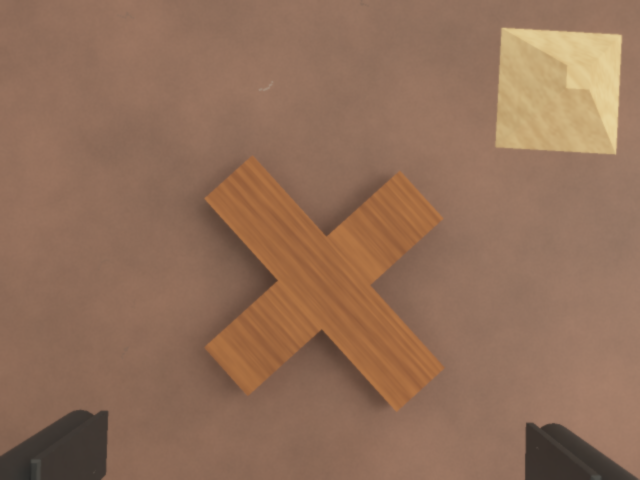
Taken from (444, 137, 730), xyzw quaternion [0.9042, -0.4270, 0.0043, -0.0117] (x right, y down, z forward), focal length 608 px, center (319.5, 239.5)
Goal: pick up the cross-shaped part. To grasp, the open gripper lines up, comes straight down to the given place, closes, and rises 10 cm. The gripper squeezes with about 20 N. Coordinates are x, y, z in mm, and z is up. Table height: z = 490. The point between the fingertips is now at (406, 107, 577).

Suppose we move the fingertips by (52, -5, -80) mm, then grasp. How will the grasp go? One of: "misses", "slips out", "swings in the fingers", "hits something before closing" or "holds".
hits something before closing
